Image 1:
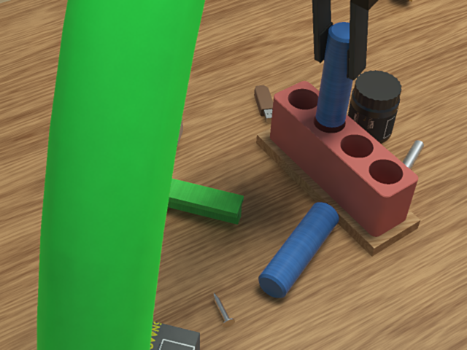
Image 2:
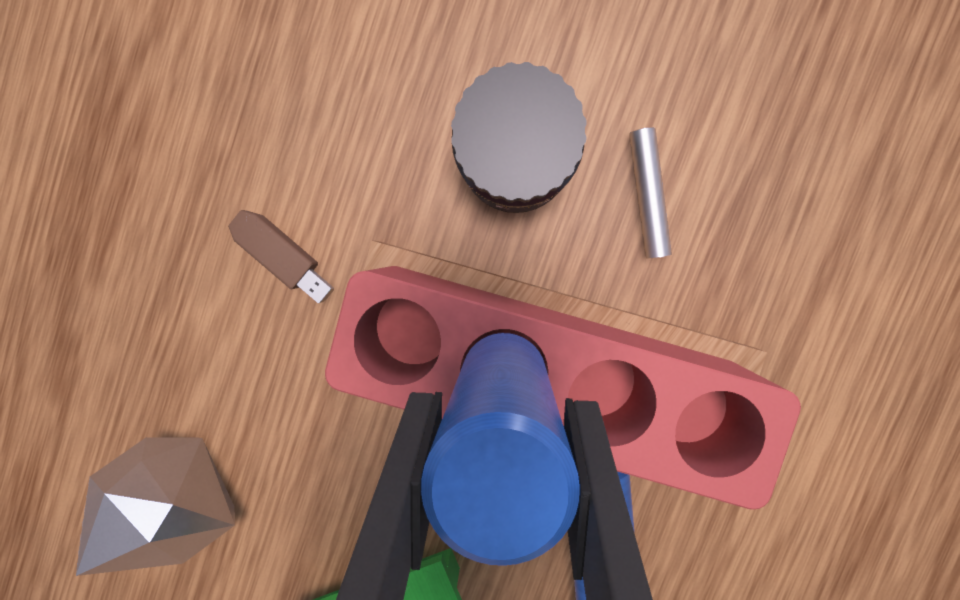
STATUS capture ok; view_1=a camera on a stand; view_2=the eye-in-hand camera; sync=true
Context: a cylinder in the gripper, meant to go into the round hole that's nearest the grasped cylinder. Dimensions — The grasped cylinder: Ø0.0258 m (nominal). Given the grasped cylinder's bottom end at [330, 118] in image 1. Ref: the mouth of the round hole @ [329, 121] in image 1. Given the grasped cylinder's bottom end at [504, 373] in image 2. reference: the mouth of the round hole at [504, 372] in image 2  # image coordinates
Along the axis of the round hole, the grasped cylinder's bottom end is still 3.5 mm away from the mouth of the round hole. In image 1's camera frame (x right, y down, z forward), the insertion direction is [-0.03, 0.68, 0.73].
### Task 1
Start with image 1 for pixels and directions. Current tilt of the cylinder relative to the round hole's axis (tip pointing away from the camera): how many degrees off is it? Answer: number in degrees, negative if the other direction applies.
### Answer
0
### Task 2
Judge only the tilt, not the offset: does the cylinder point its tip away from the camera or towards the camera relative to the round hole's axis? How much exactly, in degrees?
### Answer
0°
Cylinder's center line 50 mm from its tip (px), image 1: [338, 73]
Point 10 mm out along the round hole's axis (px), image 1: [330, 113]
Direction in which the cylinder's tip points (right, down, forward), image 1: [-0.03, 0.68, 0.73]
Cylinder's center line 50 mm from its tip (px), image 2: [502, 418]
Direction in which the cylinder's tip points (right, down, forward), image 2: [0.05, -0.09, 1.00]
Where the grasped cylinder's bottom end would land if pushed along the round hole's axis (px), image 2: [504, 371]
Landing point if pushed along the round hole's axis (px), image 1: [329, 121]
